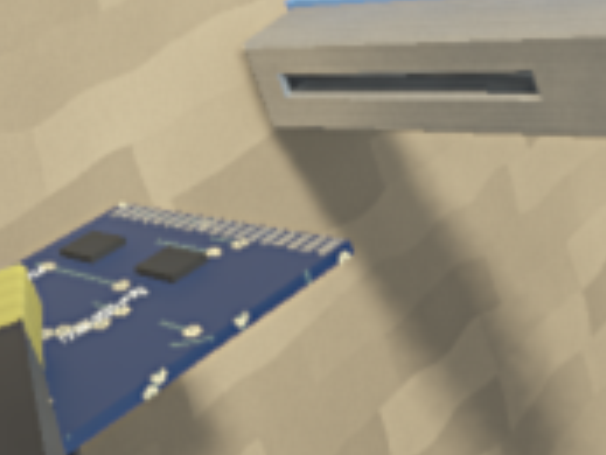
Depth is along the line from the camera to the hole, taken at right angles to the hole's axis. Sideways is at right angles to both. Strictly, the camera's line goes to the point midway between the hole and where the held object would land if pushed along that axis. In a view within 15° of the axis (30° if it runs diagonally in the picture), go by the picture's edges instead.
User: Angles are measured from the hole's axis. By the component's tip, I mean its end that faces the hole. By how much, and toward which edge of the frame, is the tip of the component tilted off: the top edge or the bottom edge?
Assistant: 6° toward the bottom edge

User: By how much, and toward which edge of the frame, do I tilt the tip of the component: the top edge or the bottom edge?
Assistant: 6° toward the top edge

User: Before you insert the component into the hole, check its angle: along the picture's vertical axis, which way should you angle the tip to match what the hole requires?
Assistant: Up

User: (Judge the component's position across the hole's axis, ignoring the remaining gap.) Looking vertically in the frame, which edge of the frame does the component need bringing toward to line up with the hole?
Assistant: The bottom edge

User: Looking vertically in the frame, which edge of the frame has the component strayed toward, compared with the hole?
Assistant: The top edge

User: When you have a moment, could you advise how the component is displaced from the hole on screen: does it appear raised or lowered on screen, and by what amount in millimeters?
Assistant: Raised, 0.7 mm
